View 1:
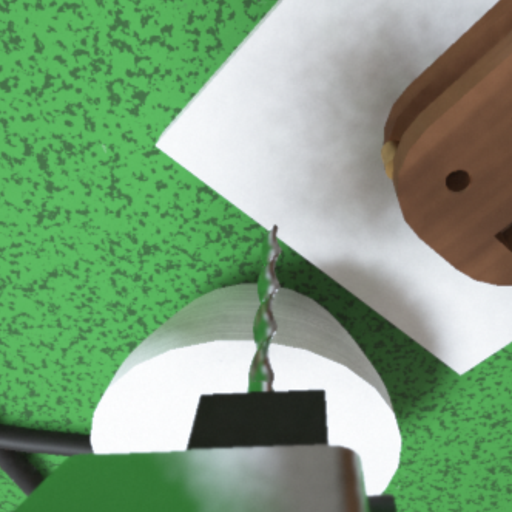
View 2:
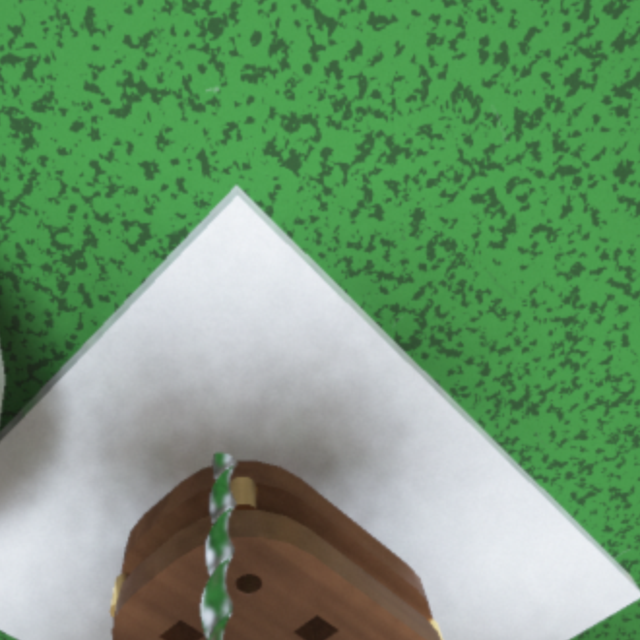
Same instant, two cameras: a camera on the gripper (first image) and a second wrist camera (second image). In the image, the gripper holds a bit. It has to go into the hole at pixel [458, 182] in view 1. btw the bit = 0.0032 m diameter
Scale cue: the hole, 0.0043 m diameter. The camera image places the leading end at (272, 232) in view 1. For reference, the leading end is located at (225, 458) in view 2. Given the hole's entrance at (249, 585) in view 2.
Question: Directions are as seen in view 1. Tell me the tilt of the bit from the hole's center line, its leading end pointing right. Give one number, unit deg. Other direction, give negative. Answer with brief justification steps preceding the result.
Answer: Leading end at (272, 232)
20 mm back along its center line: (265, 322)
If it were straight, that would be at (265, 317)
The difference has a component of 0.9 px left
At about 7.39 px/mm, that's 0.9 / 7.39 = 0.1 mm
Its back end leans asin(0.1 / 20) = 0° that way
Answer: 0

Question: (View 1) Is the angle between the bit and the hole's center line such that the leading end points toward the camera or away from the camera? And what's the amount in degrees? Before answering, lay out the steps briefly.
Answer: If it were straight, the bit would be seen about 35° from end-on
It's seen about 37° from end-on
Its back end leans 37 - 35 = 2° away from the camera, so its leading end points toward the camera
Answer: 2° toward
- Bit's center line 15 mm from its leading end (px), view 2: (220, 537)
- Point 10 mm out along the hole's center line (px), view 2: (251, 633)
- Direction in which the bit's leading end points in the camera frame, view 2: [0.00, -0.52, 0.85]
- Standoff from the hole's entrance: 8.9 mm
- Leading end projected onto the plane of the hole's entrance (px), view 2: (224, 421)
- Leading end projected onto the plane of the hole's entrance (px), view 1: (275, 203)

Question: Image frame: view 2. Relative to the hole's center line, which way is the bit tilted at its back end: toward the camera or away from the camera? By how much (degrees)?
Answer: 0°
